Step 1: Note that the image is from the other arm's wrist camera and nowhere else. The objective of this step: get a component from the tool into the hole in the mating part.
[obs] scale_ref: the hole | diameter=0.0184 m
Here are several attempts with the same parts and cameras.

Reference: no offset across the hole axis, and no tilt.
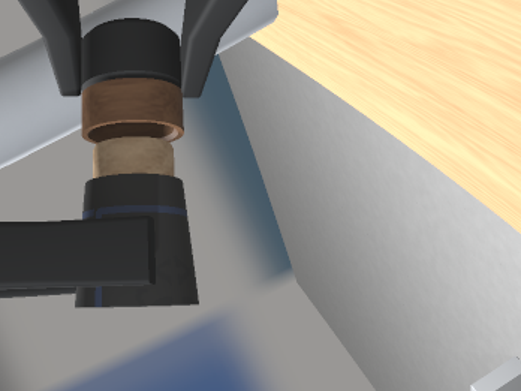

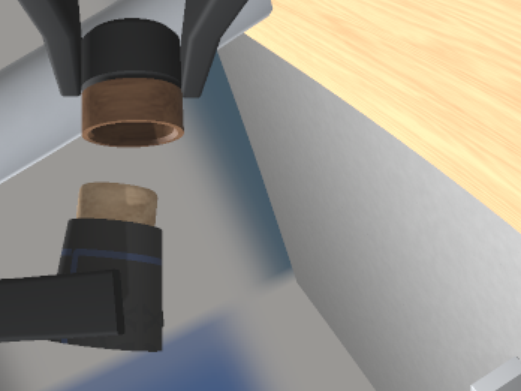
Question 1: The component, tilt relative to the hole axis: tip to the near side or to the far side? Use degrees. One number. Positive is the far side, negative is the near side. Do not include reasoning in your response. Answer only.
-0.2

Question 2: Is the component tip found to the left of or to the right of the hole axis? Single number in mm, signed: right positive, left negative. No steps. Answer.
-3

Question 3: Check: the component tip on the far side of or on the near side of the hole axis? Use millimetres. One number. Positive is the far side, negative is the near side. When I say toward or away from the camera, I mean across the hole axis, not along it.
6

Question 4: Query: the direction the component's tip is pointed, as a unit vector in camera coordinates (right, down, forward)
[0.10, -0.98, 0.17]

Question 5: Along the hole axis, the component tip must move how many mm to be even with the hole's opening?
11 mm

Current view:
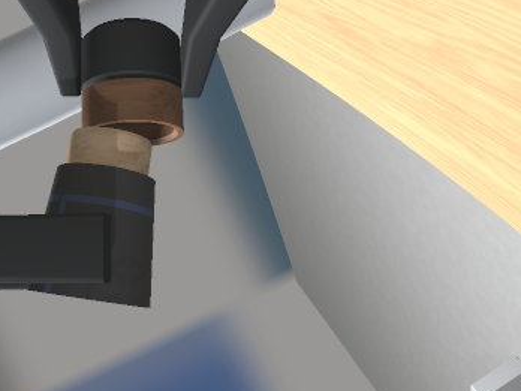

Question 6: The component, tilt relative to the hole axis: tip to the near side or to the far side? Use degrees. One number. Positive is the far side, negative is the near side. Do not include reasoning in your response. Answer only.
-0.8

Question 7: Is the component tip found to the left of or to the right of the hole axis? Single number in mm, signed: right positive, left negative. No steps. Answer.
-5

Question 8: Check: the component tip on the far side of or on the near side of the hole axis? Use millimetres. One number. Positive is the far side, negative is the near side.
-3

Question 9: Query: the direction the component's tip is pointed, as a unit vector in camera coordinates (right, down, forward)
[0.14, -0.98, 0.16]

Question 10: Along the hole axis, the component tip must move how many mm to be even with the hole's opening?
2 mm

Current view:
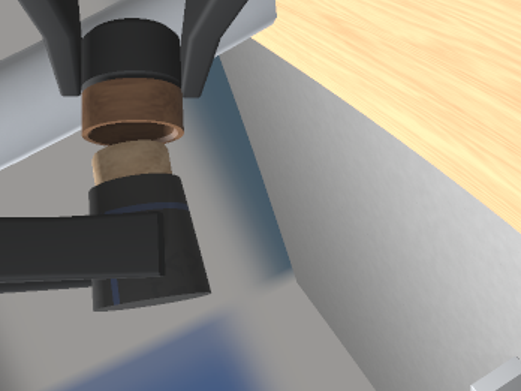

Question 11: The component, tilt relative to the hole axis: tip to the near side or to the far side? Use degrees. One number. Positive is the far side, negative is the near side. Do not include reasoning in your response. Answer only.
2.8

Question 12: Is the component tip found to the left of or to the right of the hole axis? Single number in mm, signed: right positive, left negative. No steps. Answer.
-1

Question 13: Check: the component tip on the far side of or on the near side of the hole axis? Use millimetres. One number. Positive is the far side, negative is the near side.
7

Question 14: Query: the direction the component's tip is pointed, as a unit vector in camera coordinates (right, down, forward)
[-0.15, -0.96, 0.22]

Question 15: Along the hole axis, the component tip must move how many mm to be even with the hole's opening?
2 mm

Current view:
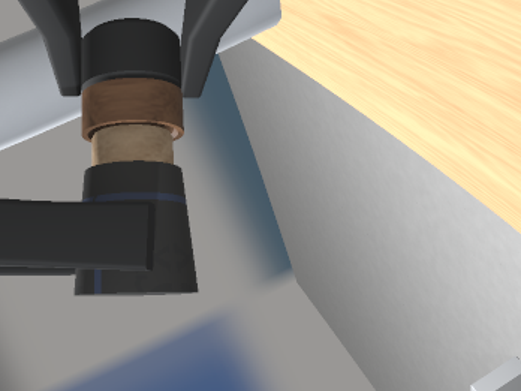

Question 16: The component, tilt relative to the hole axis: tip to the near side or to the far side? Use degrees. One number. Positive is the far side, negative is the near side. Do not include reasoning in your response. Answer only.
-0.1

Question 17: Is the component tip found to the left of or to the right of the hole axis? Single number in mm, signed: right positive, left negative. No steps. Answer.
0

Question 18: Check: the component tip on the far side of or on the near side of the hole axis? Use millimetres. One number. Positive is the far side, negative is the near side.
0

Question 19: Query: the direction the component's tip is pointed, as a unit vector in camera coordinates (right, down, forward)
[-0.02, -0.98, 0.17]

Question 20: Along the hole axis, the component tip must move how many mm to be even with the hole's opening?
0 mm

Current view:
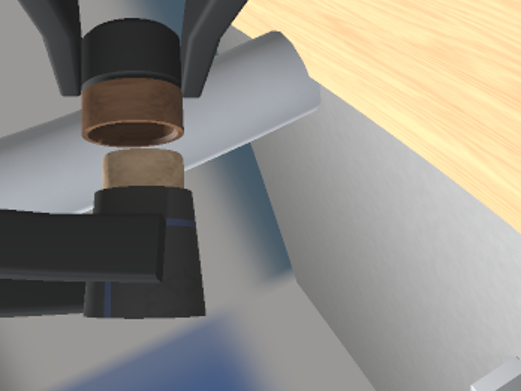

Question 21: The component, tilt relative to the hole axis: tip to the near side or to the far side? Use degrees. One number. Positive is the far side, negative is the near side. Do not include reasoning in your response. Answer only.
-2.1

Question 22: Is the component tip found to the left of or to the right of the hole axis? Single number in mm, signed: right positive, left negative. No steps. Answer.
2

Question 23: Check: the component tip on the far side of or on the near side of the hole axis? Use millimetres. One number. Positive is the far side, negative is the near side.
1

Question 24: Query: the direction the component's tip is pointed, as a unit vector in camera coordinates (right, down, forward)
[-0.01, -0.99, 0.14]

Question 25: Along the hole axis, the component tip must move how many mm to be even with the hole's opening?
5 mm

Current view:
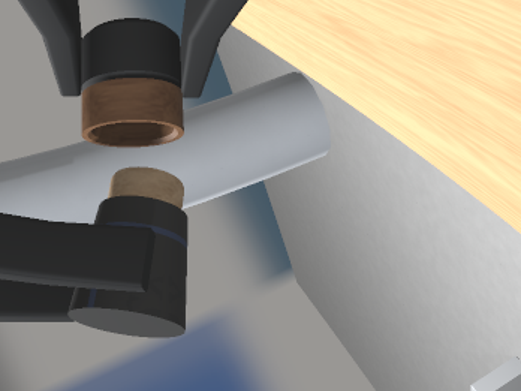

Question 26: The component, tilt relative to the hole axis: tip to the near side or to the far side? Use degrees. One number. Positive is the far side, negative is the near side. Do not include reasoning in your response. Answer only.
13.2

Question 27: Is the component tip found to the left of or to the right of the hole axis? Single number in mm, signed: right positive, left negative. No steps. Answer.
3

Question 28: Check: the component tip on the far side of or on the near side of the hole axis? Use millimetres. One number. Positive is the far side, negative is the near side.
15

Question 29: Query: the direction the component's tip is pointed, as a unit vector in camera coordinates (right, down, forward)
[0.15, -0.91, 0.39]

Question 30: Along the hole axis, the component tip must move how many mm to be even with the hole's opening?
8 mm

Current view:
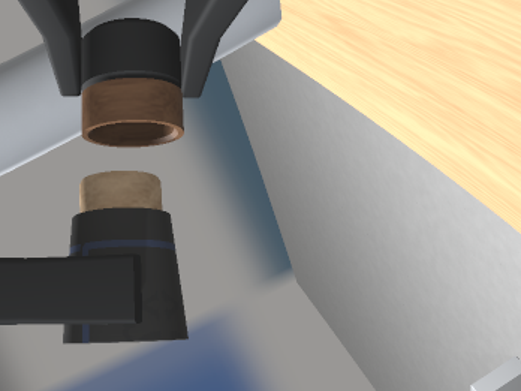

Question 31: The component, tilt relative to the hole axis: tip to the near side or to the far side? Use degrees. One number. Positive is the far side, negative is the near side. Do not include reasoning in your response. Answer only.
3.1

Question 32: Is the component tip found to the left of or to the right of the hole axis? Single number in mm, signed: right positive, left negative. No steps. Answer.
-3

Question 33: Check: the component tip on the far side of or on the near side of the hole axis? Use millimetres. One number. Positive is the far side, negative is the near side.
0

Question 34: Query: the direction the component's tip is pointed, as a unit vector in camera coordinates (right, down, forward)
[-0.04, -0.97, 0.23]

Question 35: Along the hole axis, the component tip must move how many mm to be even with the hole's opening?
10 mm
